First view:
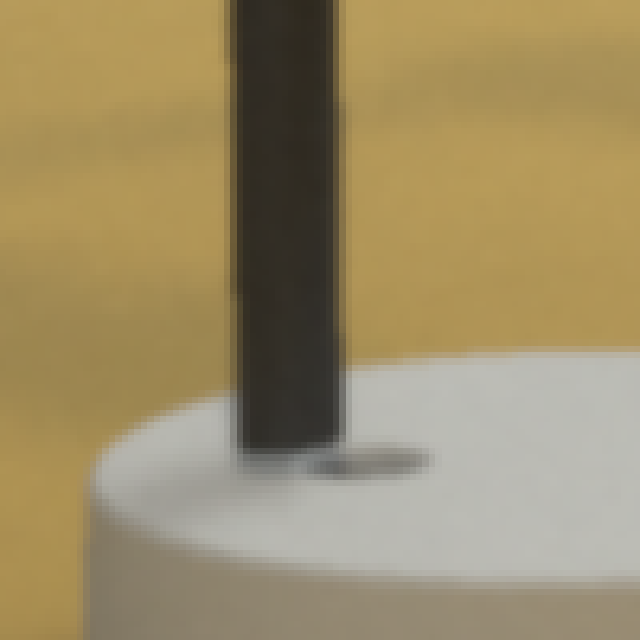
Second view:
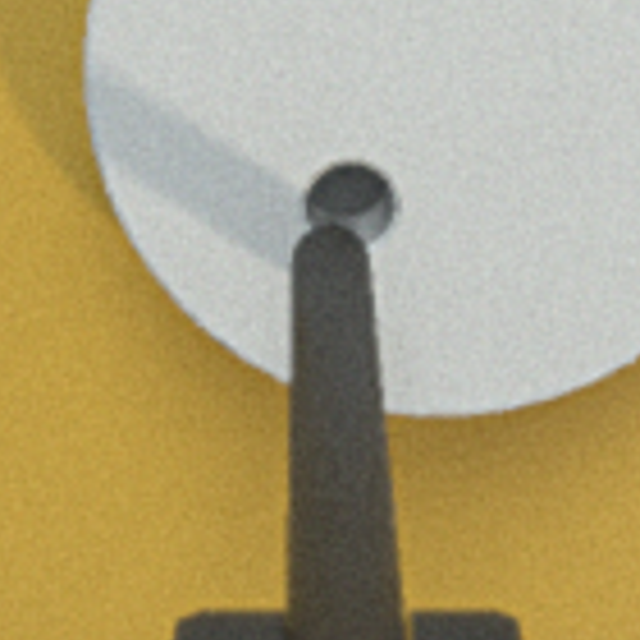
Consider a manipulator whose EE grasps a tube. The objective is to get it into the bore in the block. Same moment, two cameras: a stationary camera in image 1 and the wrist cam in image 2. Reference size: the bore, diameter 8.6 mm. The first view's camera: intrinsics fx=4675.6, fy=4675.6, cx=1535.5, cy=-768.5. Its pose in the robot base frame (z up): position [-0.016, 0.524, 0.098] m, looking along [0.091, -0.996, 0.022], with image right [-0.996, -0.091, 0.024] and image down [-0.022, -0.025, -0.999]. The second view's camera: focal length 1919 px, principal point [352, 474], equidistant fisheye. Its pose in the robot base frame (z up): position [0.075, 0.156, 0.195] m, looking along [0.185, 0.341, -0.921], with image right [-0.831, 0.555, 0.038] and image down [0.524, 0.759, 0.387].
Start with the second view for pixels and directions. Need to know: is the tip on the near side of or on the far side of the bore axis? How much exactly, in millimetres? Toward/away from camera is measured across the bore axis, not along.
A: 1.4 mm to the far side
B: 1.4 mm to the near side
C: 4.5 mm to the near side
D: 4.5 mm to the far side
D

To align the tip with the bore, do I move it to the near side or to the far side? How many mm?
Near side, 4.5 mm

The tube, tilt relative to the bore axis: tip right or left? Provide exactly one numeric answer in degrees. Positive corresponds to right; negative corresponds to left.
+1.1

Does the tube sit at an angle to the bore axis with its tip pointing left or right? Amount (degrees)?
Right, 1.1°

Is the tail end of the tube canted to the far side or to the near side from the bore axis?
Far side

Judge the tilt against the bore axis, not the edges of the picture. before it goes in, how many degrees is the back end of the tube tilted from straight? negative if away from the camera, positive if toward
-2.3°

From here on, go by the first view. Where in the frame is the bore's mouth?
[361, 461]

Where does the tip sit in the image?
[289, 441]

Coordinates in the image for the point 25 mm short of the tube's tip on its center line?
[285, 87]

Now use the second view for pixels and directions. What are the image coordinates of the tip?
[330, 262]

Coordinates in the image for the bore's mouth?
[350, 208]

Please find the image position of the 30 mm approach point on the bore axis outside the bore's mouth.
[364, 304]

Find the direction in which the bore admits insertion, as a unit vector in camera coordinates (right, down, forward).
[-0.04, -0.39, 0.92]

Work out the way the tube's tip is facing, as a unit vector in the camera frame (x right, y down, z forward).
[-0.02, -0.42, 0.91]

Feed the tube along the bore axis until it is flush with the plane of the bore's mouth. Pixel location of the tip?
[330, 256]

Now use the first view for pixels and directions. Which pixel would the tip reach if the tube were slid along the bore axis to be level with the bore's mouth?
[289, 468]
